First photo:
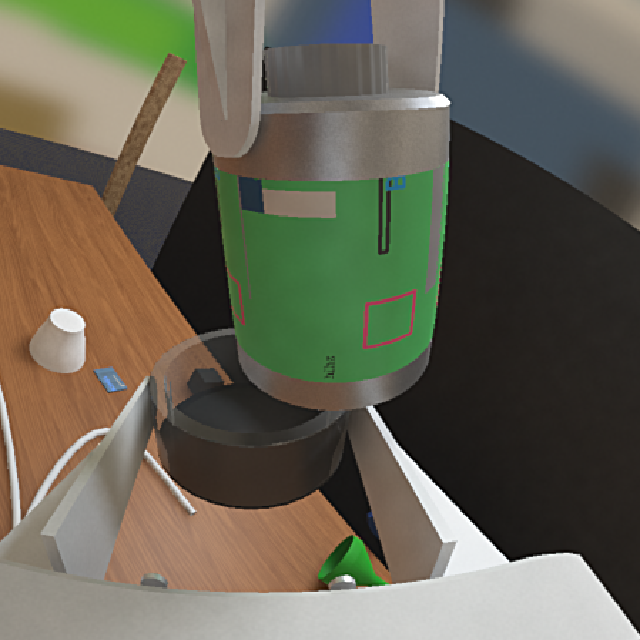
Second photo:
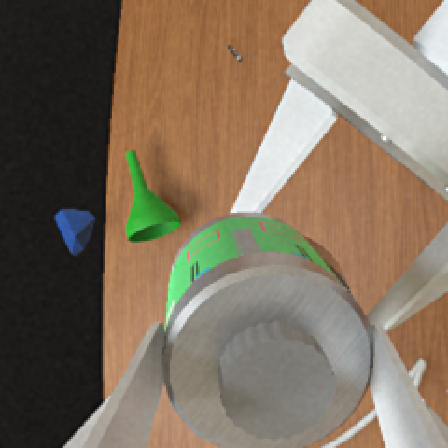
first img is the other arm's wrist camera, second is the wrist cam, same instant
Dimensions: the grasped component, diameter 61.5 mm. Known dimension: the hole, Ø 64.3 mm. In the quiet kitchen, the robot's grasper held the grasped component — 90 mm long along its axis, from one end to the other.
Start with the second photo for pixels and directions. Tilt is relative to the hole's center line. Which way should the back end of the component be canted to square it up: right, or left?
It should be canted left.
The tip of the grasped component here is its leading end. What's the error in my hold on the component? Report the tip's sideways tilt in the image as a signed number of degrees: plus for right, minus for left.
-7.9°
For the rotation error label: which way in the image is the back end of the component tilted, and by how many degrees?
Right, 7.9°
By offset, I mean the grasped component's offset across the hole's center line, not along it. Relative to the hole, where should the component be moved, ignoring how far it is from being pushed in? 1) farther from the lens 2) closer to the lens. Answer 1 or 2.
1
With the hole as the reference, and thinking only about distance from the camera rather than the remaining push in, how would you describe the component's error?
Closer to the camera than the target
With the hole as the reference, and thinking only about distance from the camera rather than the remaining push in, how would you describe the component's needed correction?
Further from the camera
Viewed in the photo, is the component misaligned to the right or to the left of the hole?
Left
